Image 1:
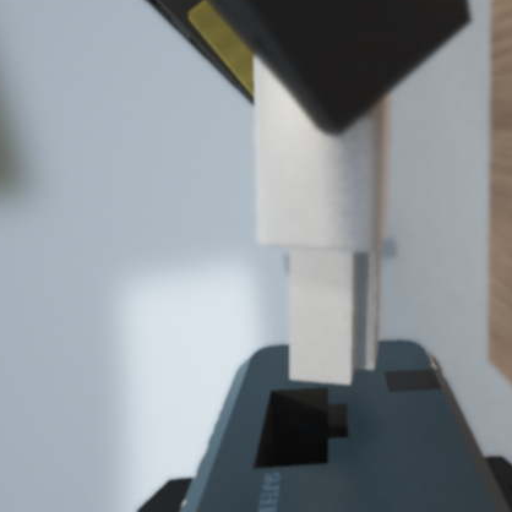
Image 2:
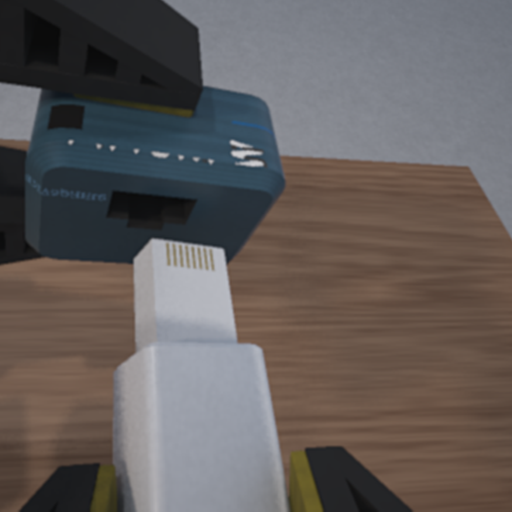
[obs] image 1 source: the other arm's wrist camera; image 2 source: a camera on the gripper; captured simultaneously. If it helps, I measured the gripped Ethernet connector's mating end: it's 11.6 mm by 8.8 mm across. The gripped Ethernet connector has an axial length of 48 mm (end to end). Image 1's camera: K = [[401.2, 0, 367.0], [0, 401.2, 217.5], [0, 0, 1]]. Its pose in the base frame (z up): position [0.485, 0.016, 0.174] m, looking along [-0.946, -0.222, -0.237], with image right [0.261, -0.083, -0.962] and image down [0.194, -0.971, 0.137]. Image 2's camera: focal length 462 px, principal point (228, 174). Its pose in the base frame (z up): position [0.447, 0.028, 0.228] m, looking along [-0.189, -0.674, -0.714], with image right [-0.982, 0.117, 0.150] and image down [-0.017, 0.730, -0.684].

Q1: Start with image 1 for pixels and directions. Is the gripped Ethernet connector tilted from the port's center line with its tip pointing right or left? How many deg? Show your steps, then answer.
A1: Tip at (331, 357)
20 mm back along its center line: (332, 191)
If it were straight, that would be at (328, 192)
The difference has a component of 4.4 px right
At about 8.95 px/mm, that's 4.4 / 8.95 = 0.5 mm
Its rear end leans asin(0.5 / 20) = 1° that way, so its tip points left
Final answer: 1° left
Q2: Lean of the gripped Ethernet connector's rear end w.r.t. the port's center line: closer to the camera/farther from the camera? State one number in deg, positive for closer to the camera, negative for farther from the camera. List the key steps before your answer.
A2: If it were straight, the gripped Ethernet connector would be seen about 59° from end-on
It's seen about 62° from end-on
Its rear end leans 62 - 59 = 3° farther from the camera, so its tip points closer to the camera
Final answer: -3
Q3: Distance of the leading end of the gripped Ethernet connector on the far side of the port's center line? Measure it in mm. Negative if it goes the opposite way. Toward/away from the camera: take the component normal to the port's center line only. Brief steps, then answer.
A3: Image 1: tip at (331, 357), port at (295, 422)
Image 2: tip at (178, 253), port at (151, 208)
Let g be the gap along the axis, d the offset away from image 1's camera, and s the offset to the right in image 1
s ≈ 4.2 mm
In image 1 it looks 6.5 mm out along the axis: 0.79 g + 0.61 d - 0.03 s = 6.5
In image 2 it looks 4.0 mm across the axis (right is positive): 0.99 d - 0.15 s = 4.0
Solving: g = 4.8 mm, d = 4.7 mm
Final answer: 4.7
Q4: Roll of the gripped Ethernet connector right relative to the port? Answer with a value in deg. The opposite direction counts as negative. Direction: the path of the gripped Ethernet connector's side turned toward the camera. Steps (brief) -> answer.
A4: Across its tip, its midline runs from (295, 354) to (367, 360)
Matched to the port, that would run from (294, 358) to (367, 356)
So it's rolled about 12° left
Final answer: -12
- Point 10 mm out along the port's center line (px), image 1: (293, 338)
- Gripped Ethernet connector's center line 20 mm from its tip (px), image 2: (191, 398)
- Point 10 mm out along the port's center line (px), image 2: (151, 271)
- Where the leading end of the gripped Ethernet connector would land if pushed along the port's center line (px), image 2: (177, 225)
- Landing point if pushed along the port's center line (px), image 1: (331, 392)
